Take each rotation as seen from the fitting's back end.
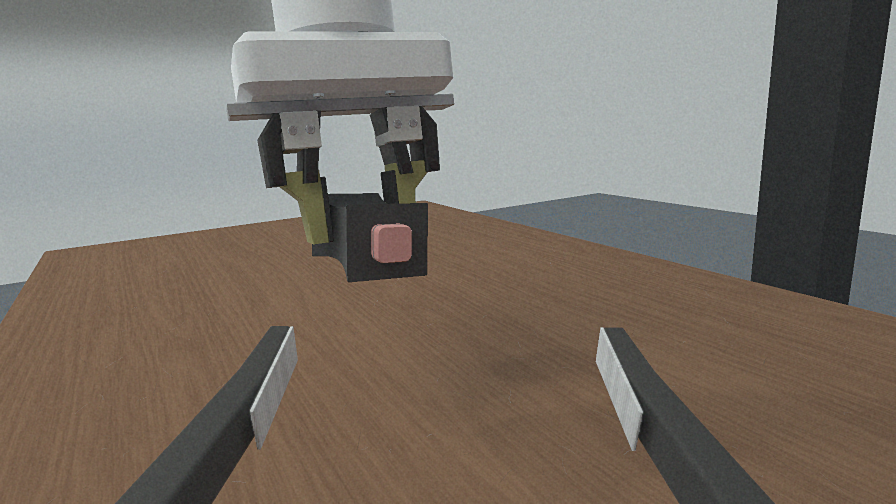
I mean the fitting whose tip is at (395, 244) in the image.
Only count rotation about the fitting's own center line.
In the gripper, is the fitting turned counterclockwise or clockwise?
counterclockwise
